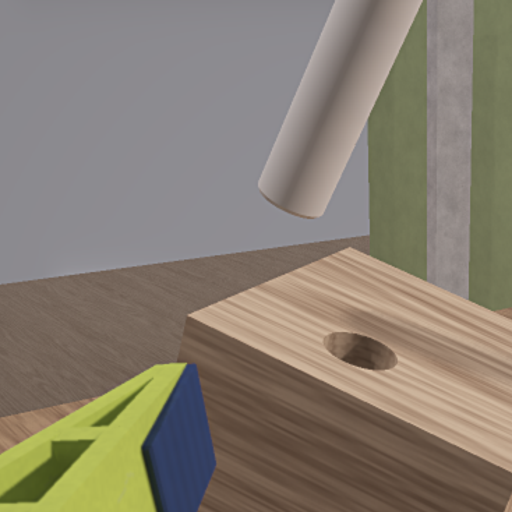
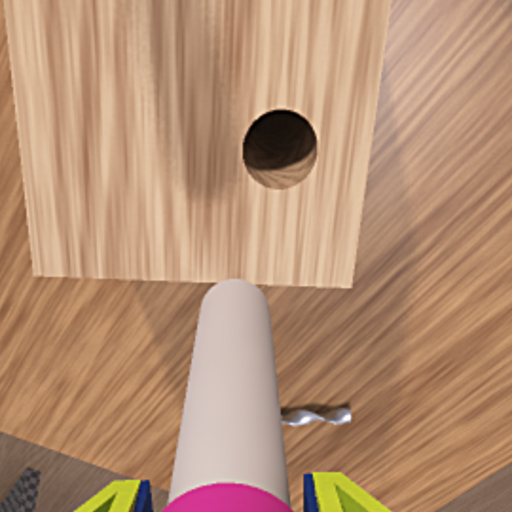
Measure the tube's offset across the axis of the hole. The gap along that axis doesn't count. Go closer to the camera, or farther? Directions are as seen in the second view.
Closer.

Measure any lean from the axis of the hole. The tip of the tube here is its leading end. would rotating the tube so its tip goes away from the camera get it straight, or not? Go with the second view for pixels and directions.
no

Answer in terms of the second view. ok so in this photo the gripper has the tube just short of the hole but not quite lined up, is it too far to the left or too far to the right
too far to the left

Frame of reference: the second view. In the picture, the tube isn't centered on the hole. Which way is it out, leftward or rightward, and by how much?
Leftward, 13.5 mm
